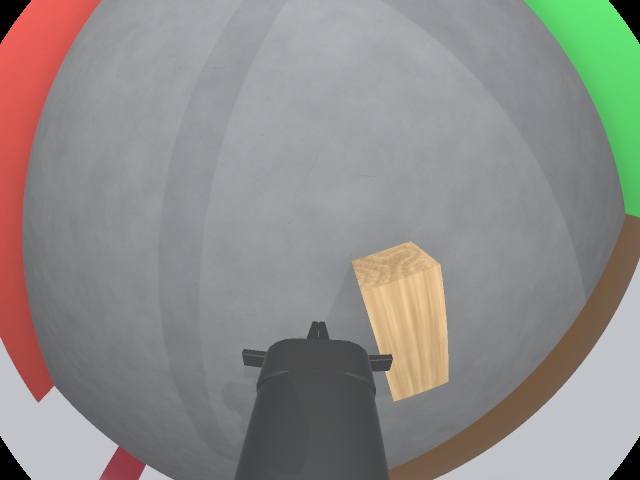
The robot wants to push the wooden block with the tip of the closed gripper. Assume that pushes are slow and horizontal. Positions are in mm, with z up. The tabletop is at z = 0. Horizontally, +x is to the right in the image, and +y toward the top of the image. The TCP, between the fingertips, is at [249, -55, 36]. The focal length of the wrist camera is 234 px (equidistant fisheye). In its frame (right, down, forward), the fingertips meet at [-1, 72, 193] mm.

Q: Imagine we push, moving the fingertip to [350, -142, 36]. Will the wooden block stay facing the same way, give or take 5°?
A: No.
